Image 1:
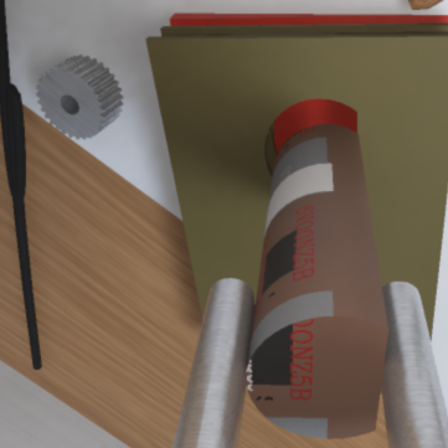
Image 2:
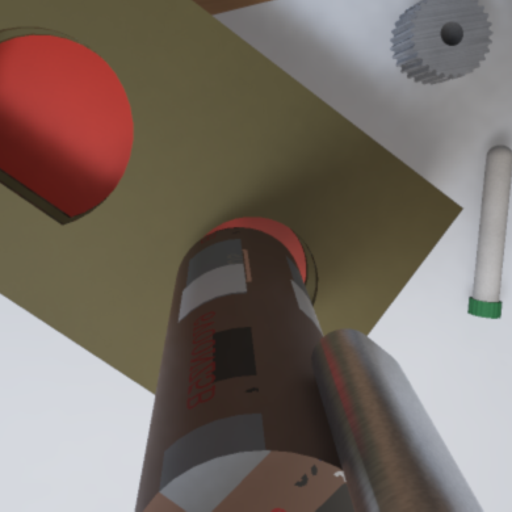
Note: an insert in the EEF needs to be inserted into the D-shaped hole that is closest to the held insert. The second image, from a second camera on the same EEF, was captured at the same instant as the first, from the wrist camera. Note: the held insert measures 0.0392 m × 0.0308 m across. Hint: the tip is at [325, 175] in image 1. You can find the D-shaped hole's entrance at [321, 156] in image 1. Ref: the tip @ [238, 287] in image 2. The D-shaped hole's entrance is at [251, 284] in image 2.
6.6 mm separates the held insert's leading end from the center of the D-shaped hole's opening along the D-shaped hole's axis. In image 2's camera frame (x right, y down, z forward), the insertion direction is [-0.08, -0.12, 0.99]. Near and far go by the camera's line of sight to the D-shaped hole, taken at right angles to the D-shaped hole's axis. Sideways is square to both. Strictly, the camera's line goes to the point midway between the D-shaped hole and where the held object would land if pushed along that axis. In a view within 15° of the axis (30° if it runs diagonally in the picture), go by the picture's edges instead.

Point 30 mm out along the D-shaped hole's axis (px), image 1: [309, 194]
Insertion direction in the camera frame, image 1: [0.15, -0.61, 0.78]
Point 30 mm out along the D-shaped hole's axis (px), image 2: [265, 312]
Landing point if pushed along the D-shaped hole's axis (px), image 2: [236, 282]
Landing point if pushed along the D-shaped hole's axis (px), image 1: [327, 167]
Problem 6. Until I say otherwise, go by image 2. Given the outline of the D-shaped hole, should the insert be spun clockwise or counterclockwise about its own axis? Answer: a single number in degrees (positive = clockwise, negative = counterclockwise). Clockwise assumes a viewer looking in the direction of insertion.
-3.6
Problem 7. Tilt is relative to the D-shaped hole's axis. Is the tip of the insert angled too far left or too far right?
Too far right
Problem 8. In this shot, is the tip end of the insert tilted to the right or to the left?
It's tilted to the right.
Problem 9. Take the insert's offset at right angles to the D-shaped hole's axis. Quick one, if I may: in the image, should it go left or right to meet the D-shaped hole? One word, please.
right
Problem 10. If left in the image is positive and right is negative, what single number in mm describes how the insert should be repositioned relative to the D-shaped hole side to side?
-4.1 mm
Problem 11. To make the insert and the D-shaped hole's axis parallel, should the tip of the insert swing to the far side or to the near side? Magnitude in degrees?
Far side, 4.4°
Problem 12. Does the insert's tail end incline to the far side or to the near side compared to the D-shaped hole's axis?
Far side
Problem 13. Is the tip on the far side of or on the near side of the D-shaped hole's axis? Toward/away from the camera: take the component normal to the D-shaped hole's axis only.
Near side
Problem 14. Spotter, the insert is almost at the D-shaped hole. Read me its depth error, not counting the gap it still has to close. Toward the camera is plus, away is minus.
+2.7 mm
